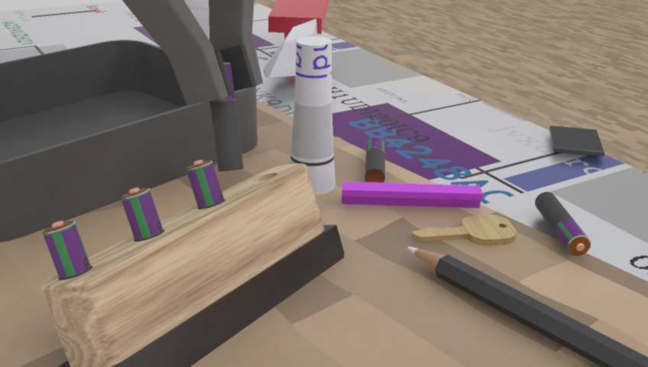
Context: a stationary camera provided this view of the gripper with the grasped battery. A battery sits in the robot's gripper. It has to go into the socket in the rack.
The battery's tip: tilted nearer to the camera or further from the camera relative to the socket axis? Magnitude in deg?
9 degrees nearer
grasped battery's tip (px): [231, 170]
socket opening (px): [264, 177]
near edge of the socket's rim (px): [265, 179]
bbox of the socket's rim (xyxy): [251, 172, 277, 181]
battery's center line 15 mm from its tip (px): [226, 134]
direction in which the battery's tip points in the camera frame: [0.12, 0.99, 0.05]
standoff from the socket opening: 0.0066 m
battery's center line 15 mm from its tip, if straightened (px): [220, 135]
